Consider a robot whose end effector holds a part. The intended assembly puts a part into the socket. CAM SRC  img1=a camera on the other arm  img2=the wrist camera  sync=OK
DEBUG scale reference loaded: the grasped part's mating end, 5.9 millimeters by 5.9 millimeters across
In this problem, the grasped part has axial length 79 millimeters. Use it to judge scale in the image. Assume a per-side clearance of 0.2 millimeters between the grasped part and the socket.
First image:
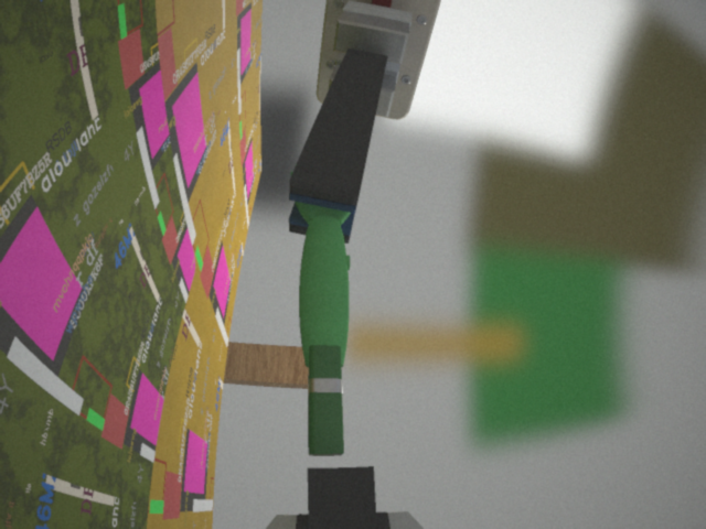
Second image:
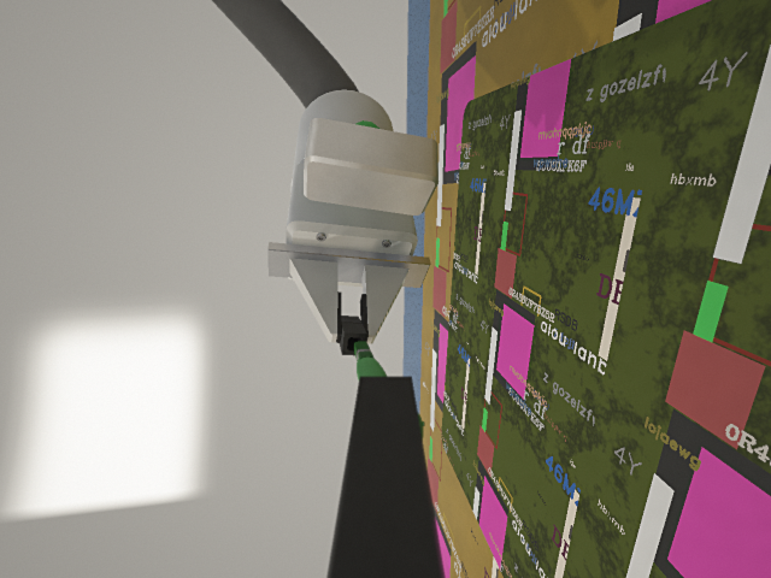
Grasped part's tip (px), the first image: (325,454)
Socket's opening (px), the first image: (340,468)
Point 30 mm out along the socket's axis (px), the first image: (336,310)
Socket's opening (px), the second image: (354,344)
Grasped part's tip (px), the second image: (360,347)
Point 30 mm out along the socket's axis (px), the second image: (363,370)
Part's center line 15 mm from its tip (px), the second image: (365,359)
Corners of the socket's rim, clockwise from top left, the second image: (348,337), (362,337), (361,351), (346,351)
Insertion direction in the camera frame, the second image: [-0.19, -0.18, 0.97]
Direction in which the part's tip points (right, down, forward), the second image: [-0.19, -0.18, 0.97]
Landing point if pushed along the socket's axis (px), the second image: (359,345)
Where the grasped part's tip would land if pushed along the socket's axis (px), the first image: (326,468)
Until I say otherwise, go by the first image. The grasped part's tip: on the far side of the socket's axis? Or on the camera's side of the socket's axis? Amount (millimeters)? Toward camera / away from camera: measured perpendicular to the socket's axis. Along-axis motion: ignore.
0.6 mm to the far side
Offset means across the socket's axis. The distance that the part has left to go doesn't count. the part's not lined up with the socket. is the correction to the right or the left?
to the right
